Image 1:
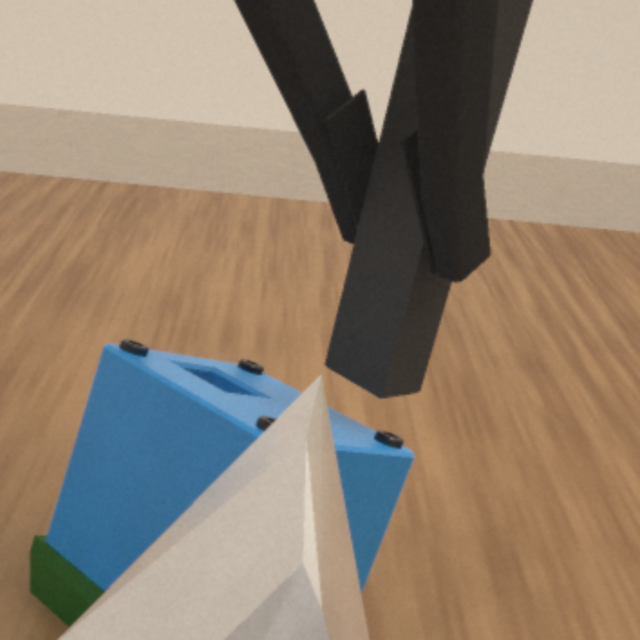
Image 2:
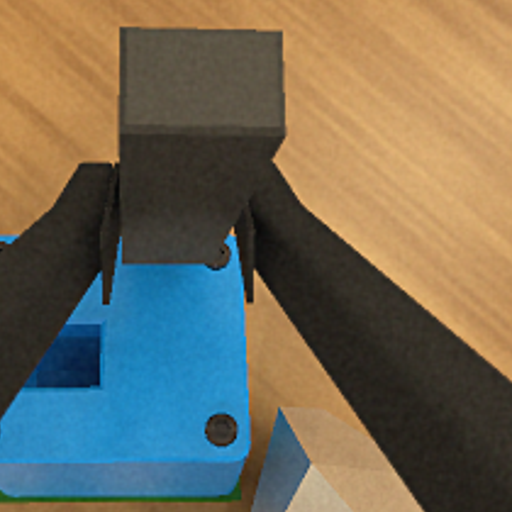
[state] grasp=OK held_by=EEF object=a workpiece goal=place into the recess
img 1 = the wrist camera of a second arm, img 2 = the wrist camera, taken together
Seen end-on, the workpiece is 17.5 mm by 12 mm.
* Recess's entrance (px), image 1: (220, 379)
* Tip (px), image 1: (371, 381)
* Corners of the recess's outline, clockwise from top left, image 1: (172, 361), (215, 368), (267, 396), (225, 391)
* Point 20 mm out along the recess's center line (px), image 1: (249, 290)
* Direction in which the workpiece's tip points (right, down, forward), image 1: [-0.19, 0.87, 0.45]
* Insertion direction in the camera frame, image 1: [-0.31, 0.91, 0.26]
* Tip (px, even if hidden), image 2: (166, 235)
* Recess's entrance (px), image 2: (54, 354)
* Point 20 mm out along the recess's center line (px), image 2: (39, 322)
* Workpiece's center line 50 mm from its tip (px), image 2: (182, 166)
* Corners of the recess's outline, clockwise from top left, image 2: (10, 323), (101, 322), (99, 385), (5, 386)
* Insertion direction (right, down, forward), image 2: [0.01, 0.47, 0.88]
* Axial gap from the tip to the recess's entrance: 10.2 mm
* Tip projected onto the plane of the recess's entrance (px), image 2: (167, 254)
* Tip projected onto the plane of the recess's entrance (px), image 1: (354, 425)
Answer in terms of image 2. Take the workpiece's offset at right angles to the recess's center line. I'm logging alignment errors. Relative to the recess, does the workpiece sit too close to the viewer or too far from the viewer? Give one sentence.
It sits too far from the viewer.
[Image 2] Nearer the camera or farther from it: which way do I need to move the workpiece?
Nearer the camera.
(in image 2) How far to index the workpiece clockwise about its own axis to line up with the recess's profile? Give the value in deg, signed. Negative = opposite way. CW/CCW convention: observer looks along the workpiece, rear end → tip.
0
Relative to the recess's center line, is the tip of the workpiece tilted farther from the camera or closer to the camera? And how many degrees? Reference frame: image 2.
Farther, 13°
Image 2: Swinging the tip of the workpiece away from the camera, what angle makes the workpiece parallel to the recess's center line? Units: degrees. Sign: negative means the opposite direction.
-13
